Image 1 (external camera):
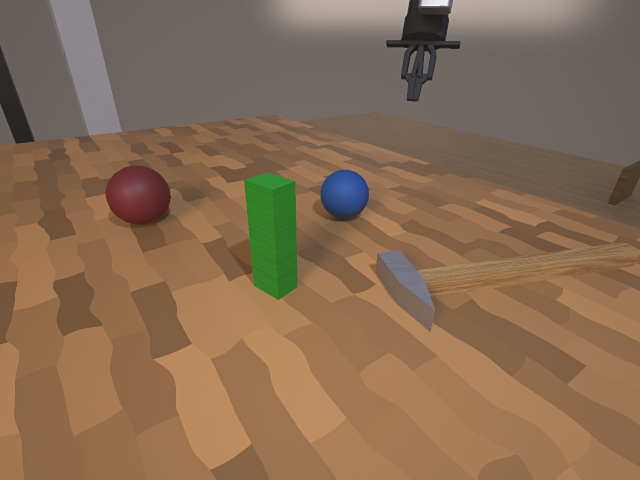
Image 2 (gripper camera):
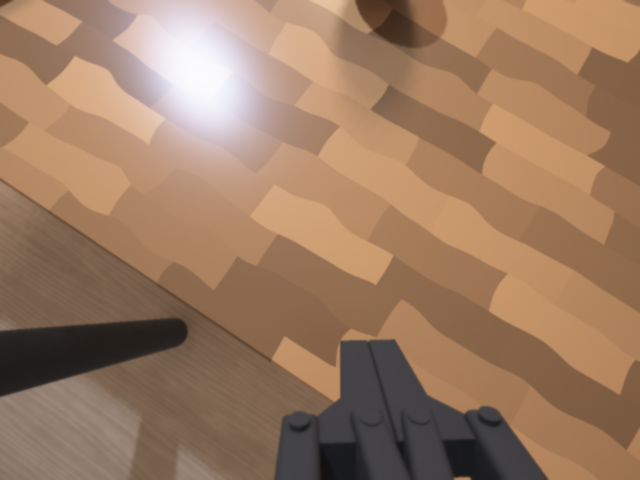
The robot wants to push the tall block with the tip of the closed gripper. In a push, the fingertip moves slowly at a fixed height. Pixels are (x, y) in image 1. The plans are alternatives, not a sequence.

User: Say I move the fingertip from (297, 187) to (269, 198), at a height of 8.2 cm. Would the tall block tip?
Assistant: Yes

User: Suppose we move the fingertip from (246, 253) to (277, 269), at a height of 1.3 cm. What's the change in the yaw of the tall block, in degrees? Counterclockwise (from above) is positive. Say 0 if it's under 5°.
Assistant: -33

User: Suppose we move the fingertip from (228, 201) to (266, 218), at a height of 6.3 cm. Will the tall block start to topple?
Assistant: Yes

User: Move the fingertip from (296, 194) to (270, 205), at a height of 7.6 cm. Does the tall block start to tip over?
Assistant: Yes
